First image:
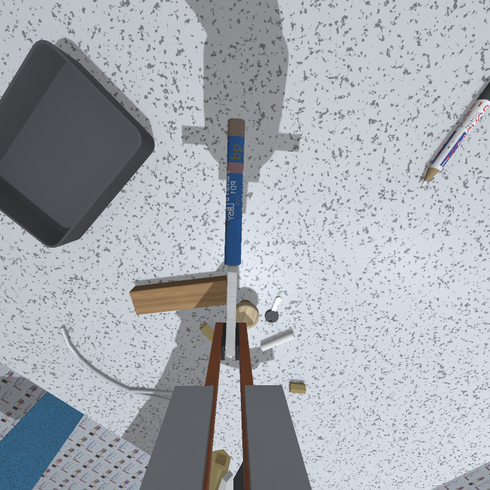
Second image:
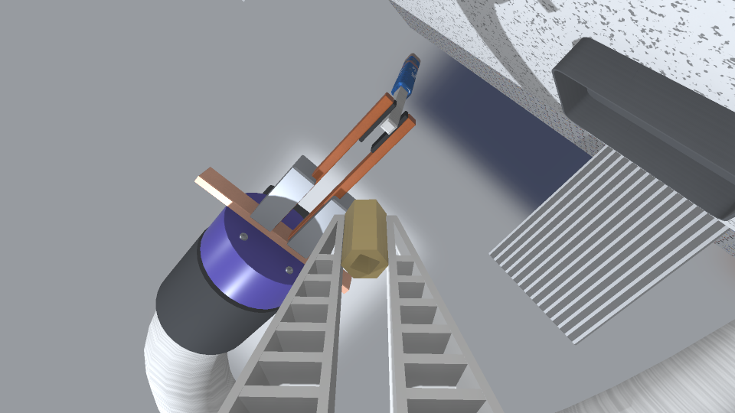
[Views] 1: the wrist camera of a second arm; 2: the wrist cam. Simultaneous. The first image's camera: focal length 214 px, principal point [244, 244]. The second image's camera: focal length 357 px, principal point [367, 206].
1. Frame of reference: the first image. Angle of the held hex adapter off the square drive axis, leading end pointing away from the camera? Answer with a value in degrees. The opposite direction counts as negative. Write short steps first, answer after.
Leading end at [221, 459]
20 mm back along its center line: [214, 486]
If it were straight, that would be at [220, 488]
The difference has a component of 1.7 px farther from the camera
At about 1.72 px/mm, that's 1.7 / 1.72 = 1.0 mm
Its tail end leans asin(1.0 / 20) = 3° that way, so its leading end points closer to the camera
=> -3

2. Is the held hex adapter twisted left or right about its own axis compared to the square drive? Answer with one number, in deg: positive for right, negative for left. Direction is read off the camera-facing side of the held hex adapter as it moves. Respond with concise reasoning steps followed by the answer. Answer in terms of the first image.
Across its leading end, its midline runs from [212, 455] to [229, 462]
Matched to the square drive, that would run from [211, 457] to [230, 460]
So it's rolled about 12° left
=> -12

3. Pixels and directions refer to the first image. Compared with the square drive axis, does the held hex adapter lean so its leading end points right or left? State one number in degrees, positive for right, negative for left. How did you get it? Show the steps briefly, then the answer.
Leading end at [221, 459]
20 mm back along its center line: [214, 486]
If it were straight, that would be at [220, 488]
The difference has a component of 5.7 px left
At about 1.5 px/mm, that's 5.7 / 1.5 = 3.8 mm
Its tail end leans asin(3.8 / 20) = 11° that way, so its leading end points right
=> 11

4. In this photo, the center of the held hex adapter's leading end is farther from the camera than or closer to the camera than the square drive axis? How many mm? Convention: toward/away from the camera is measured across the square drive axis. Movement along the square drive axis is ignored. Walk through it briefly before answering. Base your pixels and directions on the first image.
The first image: leading end at [221, 459], square drive at [230, 354]
The second image: leading end at [365, 213], square drive at [388, 127]
Let g be the gap along the axis, d the offset away from the first image's camera, and s the offset to the right in the first image
s ≈ -4.2 mm
In the first image it looks 62.2 mm out along the axis: 0.88 g - 0.47 d - 0.01 s = 62.2
In the second image it looks 29.8 mm out along the axis: 0.38 g - 0.84 d - 0.39 s = 29.8
Solving: g = 69.5 mm, d = -2.1 mm
=> closer, 2.1 mm
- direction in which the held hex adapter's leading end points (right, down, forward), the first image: [0.22, -0.97, -0.05]
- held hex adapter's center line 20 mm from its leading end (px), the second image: [364, 255]
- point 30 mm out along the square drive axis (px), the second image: [379, 152]
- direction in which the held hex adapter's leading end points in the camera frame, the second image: [0.01, -0.63, 0.78]
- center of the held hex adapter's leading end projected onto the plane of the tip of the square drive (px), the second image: [391, 136]
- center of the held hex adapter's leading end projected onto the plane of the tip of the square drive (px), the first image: [223, 356]

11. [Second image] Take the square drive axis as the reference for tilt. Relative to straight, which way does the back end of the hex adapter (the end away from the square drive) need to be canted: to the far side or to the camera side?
Camera side
